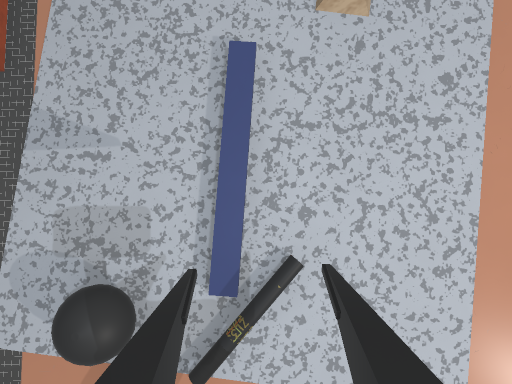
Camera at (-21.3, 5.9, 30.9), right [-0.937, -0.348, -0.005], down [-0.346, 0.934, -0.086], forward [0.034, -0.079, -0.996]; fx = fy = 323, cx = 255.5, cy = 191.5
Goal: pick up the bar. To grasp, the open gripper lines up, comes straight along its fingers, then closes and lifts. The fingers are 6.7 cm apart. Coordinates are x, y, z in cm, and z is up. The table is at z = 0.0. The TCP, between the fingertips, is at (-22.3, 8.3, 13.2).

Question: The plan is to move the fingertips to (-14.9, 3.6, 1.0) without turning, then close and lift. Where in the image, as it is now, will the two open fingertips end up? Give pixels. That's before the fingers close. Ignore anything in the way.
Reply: (166, 173) and (238, 171)

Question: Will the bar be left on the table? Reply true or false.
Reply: true
